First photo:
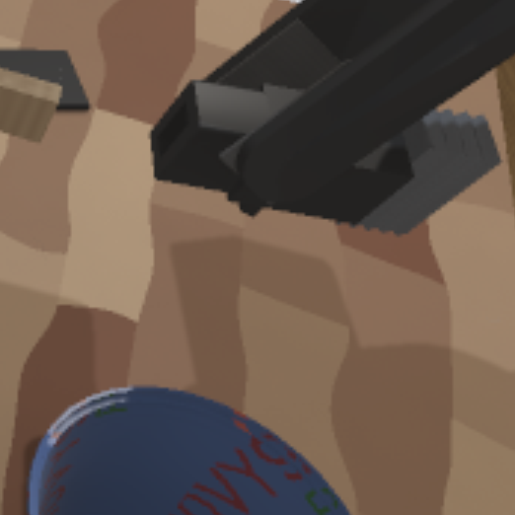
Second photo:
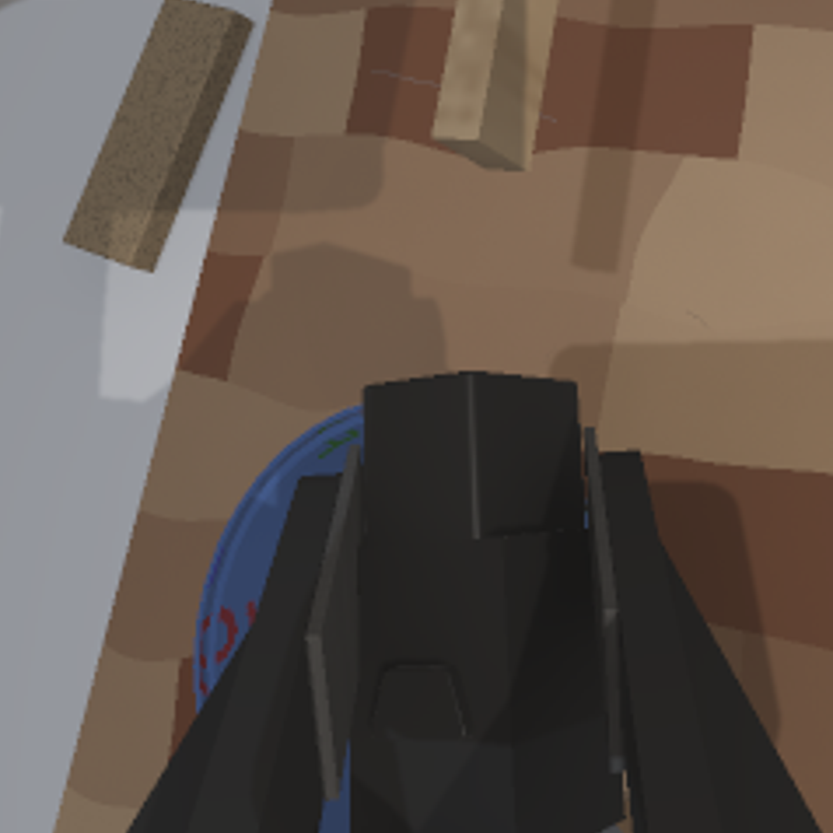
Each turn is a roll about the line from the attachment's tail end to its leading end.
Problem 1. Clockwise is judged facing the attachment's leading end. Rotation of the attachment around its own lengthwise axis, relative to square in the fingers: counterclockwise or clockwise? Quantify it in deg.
clockwise, 30°

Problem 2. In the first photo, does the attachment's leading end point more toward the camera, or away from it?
toward

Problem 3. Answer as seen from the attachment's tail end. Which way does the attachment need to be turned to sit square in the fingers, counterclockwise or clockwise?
clockwise

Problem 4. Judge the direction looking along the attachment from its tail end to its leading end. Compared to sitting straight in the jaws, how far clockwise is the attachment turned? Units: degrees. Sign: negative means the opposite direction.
-30
